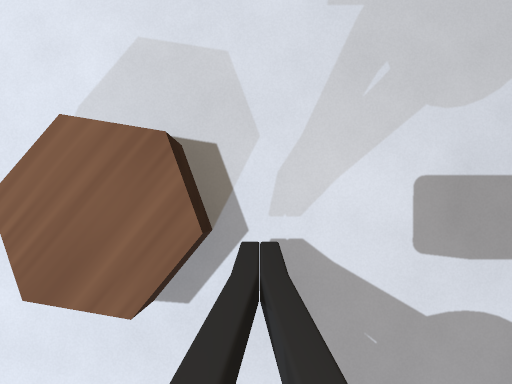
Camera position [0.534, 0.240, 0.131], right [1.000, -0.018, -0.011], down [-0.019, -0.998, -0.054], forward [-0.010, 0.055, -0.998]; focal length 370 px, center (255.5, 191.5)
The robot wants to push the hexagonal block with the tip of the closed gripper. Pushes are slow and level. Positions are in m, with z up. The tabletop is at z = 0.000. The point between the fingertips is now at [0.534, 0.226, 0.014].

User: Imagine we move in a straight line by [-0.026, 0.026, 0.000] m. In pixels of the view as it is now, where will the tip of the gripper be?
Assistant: [175, 174]

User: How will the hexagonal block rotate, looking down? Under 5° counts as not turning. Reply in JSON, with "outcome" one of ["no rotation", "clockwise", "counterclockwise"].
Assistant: {"outcome": "counterclockwise"}

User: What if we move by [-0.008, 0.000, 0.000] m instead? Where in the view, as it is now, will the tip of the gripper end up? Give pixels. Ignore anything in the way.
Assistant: [235, 256]

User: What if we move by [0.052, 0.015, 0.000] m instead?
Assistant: [424, 206]

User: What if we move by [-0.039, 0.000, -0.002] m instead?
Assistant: [136, 257]

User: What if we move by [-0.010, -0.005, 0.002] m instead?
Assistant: [227, 274]

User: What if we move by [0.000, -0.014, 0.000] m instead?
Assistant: [260, 301]
